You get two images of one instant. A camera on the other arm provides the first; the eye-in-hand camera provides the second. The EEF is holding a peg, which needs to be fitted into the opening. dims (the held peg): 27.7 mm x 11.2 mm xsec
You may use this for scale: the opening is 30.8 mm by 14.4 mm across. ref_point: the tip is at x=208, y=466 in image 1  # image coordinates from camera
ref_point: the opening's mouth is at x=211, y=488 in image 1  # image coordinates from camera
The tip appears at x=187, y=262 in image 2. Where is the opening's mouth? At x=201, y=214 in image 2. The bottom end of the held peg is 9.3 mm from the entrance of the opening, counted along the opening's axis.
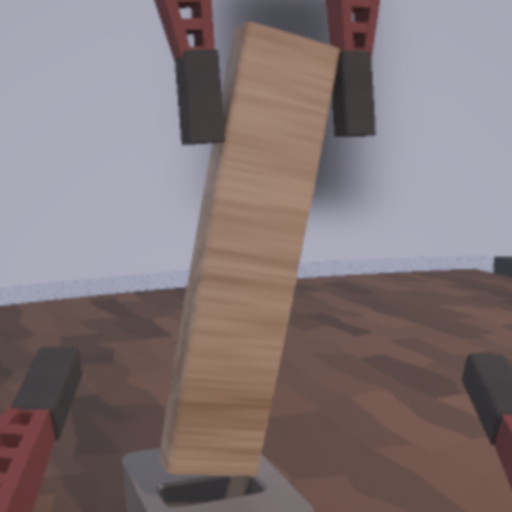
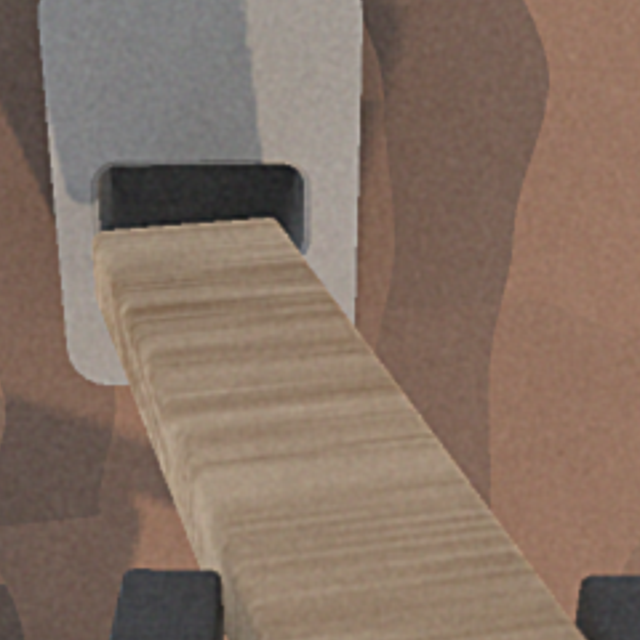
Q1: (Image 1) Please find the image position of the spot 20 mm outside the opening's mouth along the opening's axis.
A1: x=210, y=427

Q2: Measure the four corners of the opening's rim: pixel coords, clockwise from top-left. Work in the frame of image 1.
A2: x=156, y=485, x=250, y=470, x=267, y=490, x=168, y=507

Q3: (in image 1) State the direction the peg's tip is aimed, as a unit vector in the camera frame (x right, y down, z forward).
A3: [-0.18, 0.95, 0.26]

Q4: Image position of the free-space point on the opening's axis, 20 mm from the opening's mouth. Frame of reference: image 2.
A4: x=201, y=260

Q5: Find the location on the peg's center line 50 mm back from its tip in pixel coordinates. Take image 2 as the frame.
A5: x=265, y=403

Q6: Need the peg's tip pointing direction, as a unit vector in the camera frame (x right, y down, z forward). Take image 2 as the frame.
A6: [-0.24, -0.55, 0.80]

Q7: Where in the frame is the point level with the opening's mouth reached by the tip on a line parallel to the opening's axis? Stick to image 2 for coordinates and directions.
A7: x=188, y=241

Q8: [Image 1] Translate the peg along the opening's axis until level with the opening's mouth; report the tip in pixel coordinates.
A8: x=208, y=495

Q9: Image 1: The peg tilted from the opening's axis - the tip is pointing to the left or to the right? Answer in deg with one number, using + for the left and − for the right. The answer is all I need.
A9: 11

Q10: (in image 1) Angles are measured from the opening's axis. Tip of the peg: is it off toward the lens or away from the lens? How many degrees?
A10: Toward the lens, 3°

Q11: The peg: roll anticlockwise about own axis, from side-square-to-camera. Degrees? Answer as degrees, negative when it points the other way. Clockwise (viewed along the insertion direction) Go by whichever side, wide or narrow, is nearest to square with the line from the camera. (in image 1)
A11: 22

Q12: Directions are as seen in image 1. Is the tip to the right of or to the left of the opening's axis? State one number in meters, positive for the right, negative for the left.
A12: -0.0008

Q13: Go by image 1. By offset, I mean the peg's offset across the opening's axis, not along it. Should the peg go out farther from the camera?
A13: Yes

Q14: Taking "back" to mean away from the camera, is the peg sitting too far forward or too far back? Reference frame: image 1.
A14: too far forward
